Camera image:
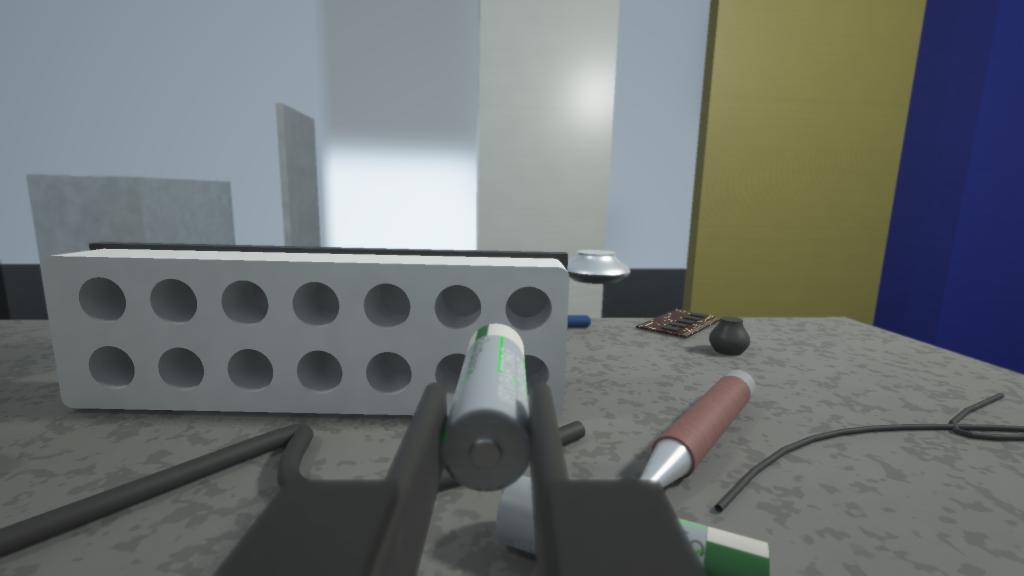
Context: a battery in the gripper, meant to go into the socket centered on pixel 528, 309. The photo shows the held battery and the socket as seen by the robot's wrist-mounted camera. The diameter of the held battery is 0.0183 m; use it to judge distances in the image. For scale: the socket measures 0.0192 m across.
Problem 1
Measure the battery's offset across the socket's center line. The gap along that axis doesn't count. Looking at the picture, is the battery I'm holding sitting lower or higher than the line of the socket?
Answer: lower
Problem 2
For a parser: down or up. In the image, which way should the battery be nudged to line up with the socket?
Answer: up
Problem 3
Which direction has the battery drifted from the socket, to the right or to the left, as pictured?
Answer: It has drifted to the left.
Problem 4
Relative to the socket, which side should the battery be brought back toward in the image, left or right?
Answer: Right
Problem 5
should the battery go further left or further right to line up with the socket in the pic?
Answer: further right
